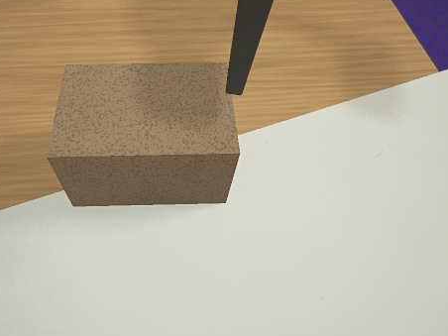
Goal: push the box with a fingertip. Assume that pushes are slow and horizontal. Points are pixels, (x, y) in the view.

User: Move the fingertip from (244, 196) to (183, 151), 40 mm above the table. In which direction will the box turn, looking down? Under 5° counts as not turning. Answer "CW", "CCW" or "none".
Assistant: CCW
